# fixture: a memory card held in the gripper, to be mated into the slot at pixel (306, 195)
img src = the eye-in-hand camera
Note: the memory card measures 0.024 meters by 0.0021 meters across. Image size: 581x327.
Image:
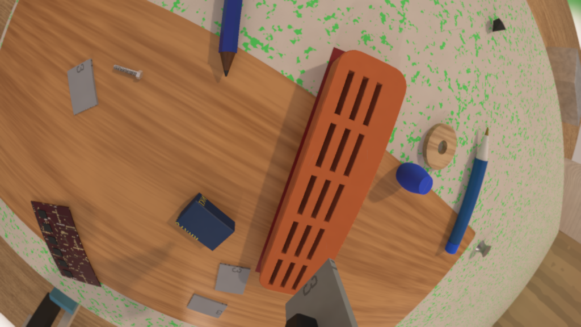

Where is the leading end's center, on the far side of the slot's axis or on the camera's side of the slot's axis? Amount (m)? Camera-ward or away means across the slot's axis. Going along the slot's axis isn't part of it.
Far side, 0.0038 m
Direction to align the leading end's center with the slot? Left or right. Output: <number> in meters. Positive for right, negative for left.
0.0055
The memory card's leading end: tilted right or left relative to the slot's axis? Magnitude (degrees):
Left, 1.8 degrees
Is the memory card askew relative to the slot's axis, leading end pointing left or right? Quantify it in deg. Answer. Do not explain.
Left, 1.8 degrees
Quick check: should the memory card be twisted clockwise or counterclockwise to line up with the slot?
counterclockwise
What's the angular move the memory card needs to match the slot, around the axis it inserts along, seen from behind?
15.8 degrees counterclockwise
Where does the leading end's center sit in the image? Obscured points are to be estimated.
(308, 283)
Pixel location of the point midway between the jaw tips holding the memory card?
(314, 322)
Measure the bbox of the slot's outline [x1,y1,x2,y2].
[296, 175, 316, 215]
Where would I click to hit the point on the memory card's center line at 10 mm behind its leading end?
(312, 304)
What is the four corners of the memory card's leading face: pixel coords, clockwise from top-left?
(328, 257), (333, 260), (290, 305), (285, 303)
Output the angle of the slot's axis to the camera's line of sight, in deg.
23.3 degrees
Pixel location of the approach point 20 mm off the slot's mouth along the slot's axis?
(310, 211)
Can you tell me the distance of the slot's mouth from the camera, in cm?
13.0 cm
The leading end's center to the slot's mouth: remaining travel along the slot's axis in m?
0.0647 m
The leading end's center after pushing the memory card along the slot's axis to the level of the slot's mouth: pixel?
(298, 203)
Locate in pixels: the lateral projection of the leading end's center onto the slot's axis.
(323, 272)
